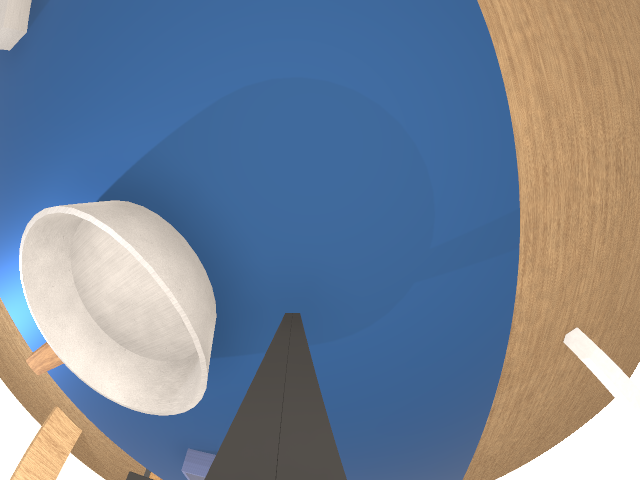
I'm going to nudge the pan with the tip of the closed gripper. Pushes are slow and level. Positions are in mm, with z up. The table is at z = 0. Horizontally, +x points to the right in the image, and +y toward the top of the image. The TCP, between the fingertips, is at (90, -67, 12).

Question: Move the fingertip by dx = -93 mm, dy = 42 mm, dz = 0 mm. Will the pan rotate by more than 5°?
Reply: Yes.
